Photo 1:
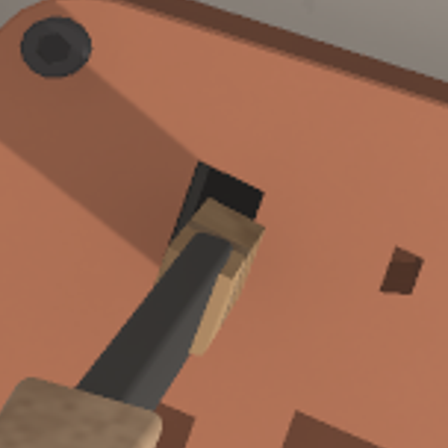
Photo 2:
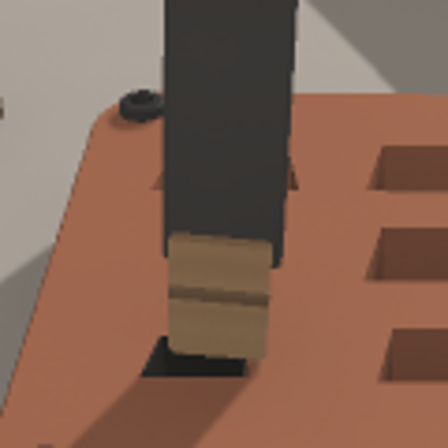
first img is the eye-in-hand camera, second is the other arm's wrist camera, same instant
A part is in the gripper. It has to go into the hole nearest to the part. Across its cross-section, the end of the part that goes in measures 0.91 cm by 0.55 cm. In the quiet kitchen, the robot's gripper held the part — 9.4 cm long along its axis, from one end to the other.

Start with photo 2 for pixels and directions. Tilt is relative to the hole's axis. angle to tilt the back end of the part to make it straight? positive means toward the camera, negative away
-4°
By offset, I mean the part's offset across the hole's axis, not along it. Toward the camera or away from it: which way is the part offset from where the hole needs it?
Away
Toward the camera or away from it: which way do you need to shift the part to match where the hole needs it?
Toward
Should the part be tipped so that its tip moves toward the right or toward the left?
Its tip should move toward the right.
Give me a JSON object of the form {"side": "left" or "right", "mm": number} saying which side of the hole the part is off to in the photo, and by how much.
{"side": "right", "mm": 2.2}
